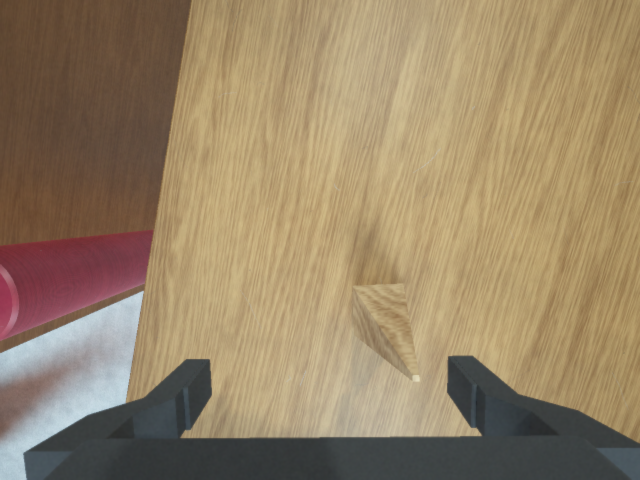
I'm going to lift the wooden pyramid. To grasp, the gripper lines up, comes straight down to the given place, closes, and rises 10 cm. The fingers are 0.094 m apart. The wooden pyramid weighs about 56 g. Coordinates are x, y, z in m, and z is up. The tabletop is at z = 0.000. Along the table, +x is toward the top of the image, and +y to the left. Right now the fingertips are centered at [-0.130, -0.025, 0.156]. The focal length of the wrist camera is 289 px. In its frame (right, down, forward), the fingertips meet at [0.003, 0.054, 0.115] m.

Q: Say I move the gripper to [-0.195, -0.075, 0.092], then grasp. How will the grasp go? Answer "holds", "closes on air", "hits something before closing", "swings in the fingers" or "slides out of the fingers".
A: closes on air

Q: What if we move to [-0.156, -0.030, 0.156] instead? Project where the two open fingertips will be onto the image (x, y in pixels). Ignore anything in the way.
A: [225, 437] and [456, 435]
